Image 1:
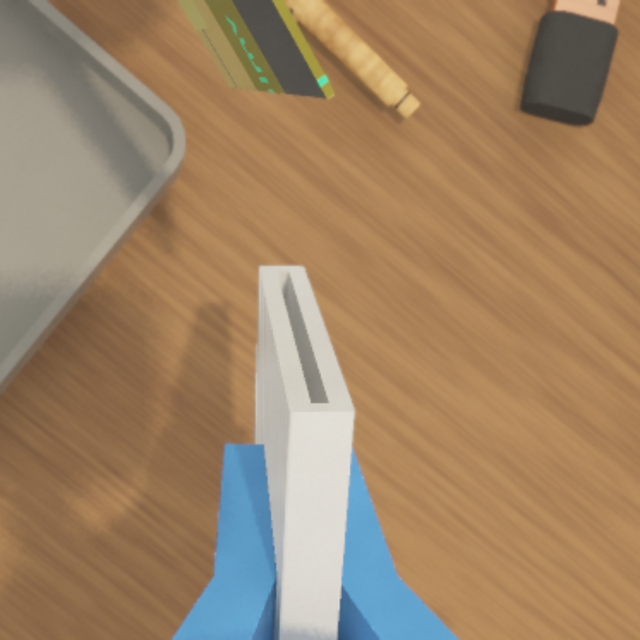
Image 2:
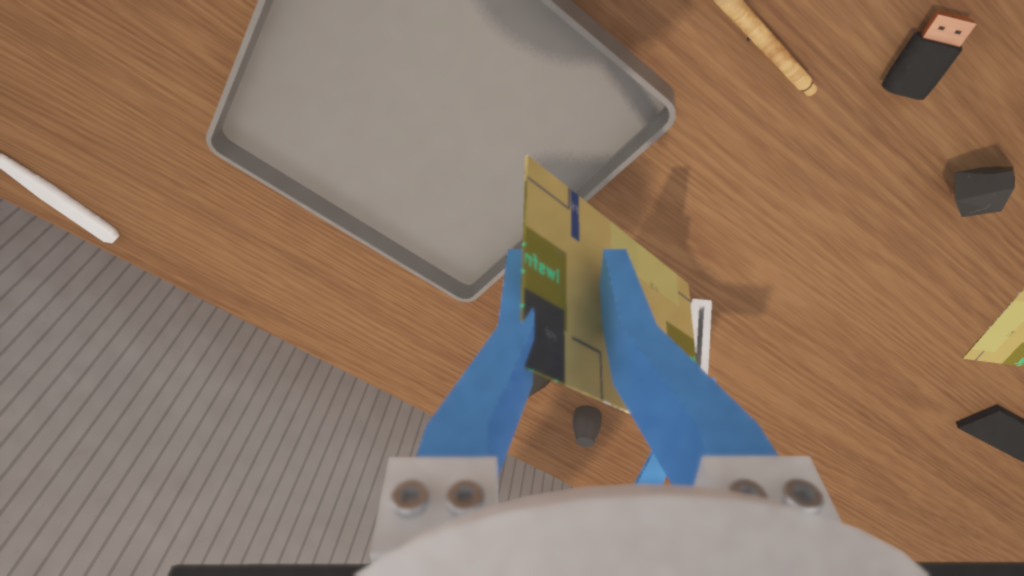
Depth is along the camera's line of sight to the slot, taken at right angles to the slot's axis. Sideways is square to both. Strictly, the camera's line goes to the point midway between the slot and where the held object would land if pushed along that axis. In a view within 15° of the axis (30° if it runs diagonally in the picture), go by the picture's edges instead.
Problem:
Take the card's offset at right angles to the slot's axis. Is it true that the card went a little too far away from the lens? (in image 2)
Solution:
No
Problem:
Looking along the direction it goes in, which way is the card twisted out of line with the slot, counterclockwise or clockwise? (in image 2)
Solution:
It's twisted 10° counterclockwise out of line.
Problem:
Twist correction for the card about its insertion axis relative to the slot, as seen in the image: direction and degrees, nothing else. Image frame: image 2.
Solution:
clockwise 10°
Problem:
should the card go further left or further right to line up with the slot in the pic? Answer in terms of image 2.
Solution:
further right
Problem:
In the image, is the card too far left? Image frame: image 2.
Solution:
Yes
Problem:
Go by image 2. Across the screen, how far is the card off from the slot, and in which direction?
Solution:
3 mm to the left
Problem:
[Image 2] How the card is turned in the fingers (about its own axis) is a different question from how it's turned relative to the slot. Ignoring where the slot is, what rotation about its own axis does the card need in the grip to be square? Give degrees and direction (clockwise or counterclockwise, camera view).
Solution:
3° counterclockwise
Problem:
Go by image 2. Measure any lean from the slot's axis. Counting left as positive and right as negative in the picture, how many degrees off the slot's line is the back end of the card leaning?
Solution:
30°
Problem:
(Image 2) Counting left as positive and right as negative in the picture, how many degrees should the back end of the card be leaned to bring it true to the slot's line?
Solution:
-30°
